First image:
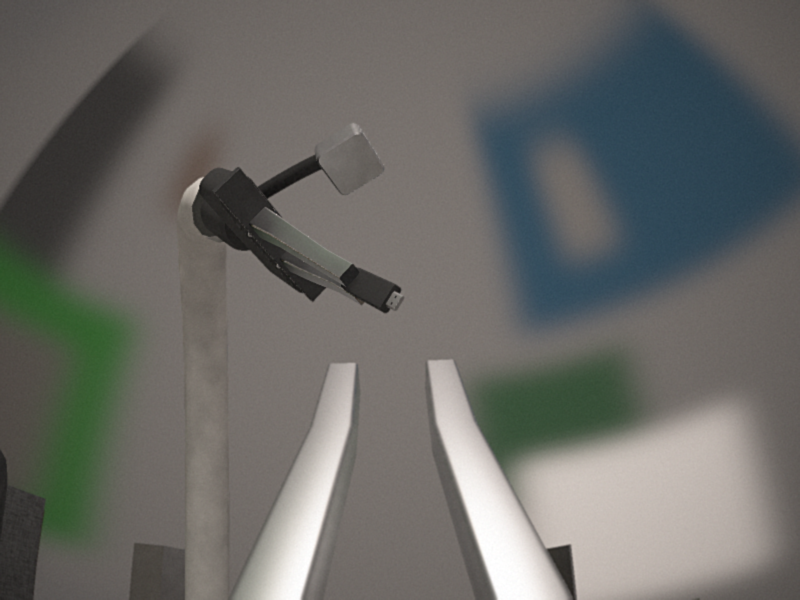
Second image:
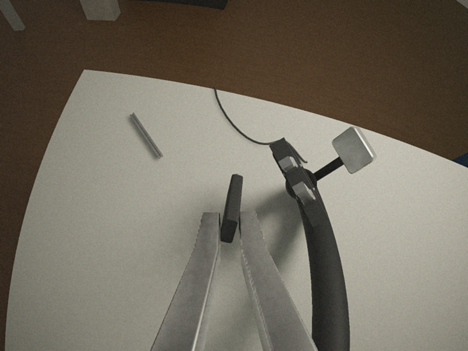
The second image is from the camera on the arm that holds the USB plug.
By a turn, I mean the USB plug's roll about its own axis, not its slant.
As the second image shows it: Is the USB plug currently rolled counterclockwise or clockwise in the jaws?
clockwise
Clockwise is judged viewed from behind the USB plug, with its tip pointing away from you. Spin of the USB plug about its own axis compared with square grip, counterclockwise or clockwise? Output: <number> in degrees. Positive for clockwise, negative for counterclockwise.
+13.4
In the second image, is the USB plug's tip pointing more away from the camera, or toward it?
away
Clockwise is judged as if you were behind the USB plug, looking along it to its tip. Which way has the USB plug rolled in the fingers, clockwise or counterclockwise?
clockwise
